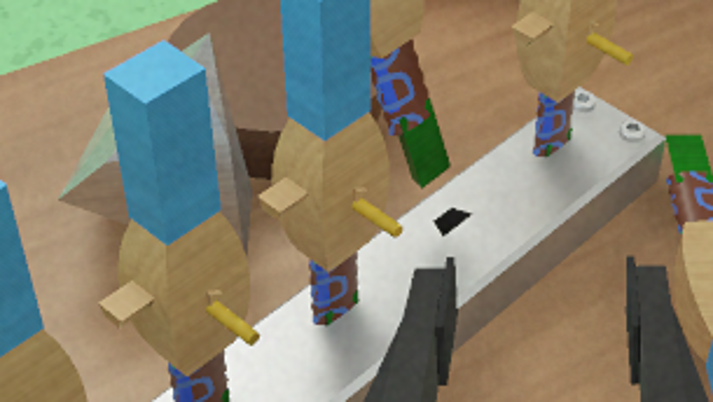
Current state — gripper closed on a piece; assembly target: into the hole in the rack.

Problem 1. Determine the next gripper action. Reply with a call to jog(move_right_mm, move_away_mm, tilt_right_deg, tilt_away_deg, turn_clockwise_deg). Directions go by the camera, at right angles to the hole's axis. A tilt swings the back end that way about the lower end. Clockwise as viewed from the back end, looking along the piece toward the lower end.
jog(4.5, 1.0, 17, -13, 0)
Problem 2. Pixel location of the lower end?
[429, 176]
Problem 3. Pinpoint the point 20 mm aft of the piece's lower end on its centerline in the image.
[401, 86]
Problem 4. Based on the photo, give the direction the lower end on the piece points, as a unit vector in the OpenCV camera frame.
[0.23, 0.81, 0.54]
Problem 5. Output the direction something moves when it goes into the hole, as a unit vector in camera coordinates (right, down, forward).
[-0.08, 0.68, 0.72]
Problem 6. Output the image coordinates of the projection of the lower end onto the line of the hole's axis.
[452, 173]
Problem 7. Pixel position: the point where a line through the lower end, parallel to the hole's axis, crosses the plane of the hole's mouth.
[427, 222]
